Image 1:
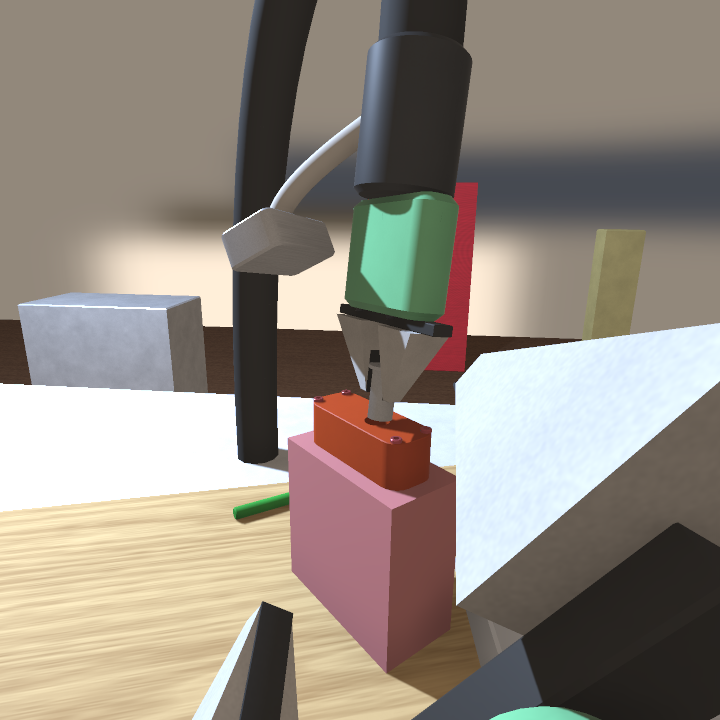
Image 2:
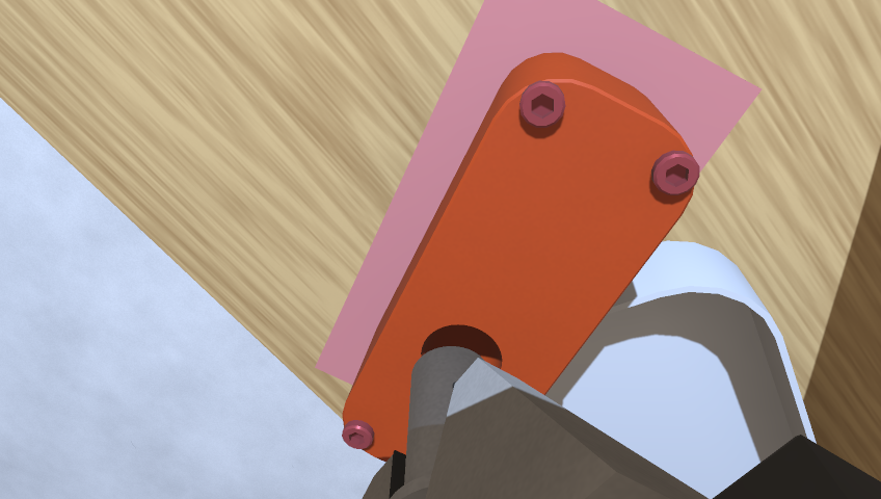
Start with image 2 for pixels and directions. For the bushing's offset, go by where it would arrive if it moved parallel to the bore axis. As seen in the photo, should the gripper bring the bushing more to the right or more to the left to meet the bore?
It should bring it more to the right.
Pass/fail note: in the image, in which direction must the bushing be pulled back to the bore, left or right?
Right
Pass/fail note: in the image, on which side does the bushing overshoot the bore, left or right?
Left
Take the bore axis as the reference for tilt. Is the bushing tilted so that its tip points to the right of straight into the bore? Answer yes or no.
no
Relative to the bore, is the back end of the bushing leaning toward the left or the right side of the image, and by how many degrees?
Toward the right side, 8 degrees
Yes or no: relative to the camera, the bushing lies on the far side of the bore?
Yes
